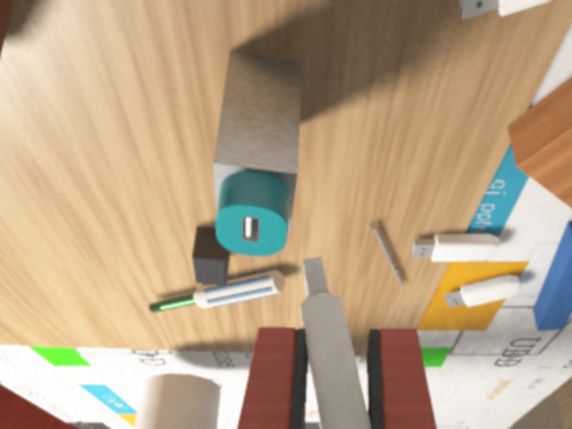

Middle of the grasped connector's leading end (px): (312, 273)
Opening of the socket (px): (250, 229)
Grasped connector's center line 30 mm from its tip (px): (336, 387)
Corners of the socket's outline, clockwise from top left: (243, 217), (258, 218), (257, 241), (243, 239)
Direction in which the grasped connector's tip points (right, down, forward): [-0.19, -0.85, 0.49]
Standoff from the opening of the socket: 39 mm
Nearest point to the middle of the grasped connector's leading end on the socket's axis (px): (241, 335)
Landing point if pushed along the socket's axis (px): (315, 152)
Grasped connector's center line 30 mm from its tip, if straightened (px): (310, 393)
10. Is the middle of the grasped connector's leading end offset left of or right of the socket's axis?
Right
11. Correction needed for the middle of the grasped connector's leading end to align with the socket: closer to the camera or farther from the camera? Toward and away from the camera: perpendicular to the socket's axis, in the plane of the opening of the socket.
Farther
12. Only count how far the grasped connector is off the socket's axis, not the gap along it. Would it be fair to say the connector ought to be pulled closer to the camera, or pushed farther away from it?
pushed
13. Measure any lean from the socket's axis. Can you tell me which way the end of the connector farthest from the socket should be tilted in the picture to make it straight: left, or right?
Left
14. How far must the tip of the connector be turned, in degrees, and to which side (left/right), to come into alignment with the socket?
10 degrees, right
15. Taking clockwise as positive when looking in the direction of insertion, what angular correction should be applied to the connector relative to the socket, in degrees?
10°
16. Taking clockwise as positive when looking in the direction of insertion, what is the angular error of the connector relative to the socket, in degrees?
-10°
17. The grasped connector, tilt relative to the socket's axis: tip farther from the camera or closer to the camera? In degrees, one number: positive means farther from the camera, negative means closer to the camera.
5
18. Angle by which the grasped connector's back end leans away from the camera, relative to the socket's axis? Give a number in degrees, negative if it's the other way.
-5
